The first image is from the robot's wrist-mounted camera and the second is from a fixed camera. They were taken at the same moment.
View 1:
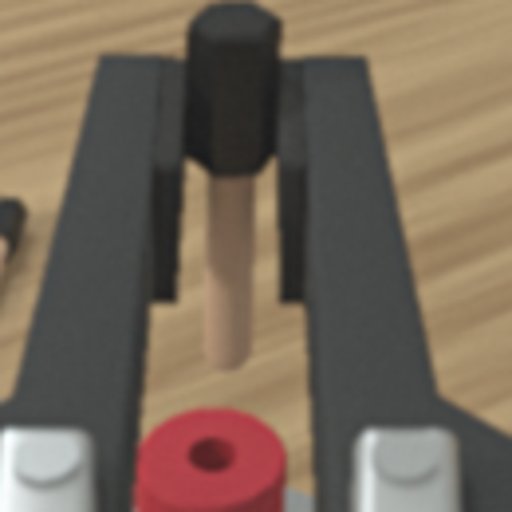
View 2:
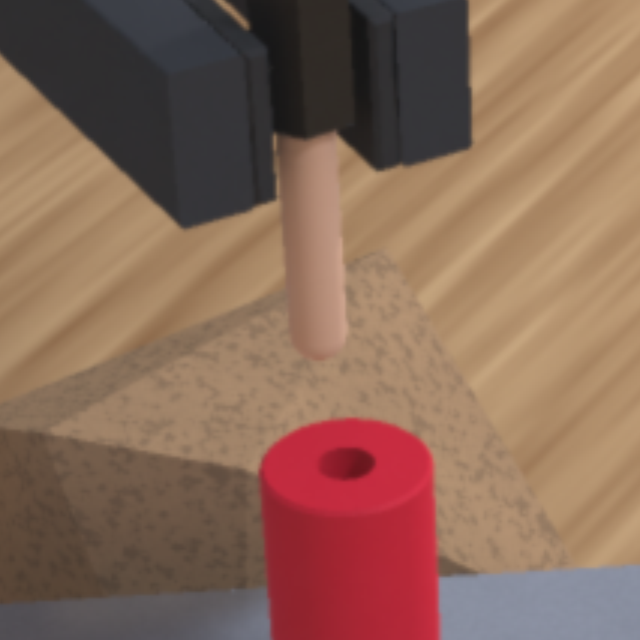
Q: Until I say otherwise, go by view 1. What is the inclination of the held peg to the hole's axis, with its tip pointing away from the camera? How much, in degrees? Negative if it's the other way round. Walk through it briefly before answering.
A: Tip at (228, 366)
30 mm back along its center line: (233, 100)
If it were straight, that would be at (233, 100)
The difference has a component of 0.0 px nearer to the camera
At about 5.03 px/mm, that's 0.0 / 5.03 = 0.0 mm
Its tail end leans asin(0.0 / 30) = 0° that way
=> 0

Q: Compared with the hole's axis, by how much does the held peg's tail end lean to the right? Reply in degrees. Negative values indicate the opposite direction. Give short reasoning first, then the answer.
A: Tip at (228, 366)
30 mm back along its center line: (233, 100)
If it were straight, that would be at (233, 100)
The difference has a component of 0.0 px to the right
At about 10.04 px/mm, that's 0.0 / 10.04 = 0.0 mm
Its tail end leans asin(0.0 / 30) = 0° that way
=> 0

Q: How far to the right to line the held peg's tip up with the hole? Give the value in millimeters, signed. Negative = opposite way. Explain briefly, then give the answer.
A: Tip at (228, 366), hole at (212, 454)
Gap along the axis ≈ 11.3 mm
Pushed straight in, it lands at (226, 462)
Its miss has a component of 13.9 px to the right
Scale that way ≈ 9.56 px/mm
Offset = 13.9 / 9.56 = 1.5 mm
=> -1.5

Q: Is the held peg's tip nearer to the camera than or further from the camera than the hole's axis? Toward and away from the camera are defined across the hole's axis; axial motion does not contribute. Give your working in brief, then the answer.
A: View 1: tip at (228, 366), hole at (212, 454)
View 2: tip at (319, 355), hole at (345, 463)
Let g be the gap along the axis, d the offset away from view 1's camera, and s the offset to the right in view 1
s ≈ 1.5 mm
In view 1 it looks 8.1 mm out along the axis: 0.78 g + 0.62 d = 8.1
In view 2 it looks 9.6 mm out along the axis: 0.83 g - 0.5 d - 0.23 s = 9.6
Solving: g = 11.3 mm, d = -1.1 mm
=> nearer
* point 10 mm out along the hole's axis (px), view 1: (213, 370)
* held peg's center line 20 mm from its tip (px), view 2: (307, 155)
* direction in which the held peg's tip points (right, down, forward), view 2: [0.04, 0.80, 0.59]
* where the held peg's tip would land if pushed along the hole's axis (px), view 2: (325, 462)
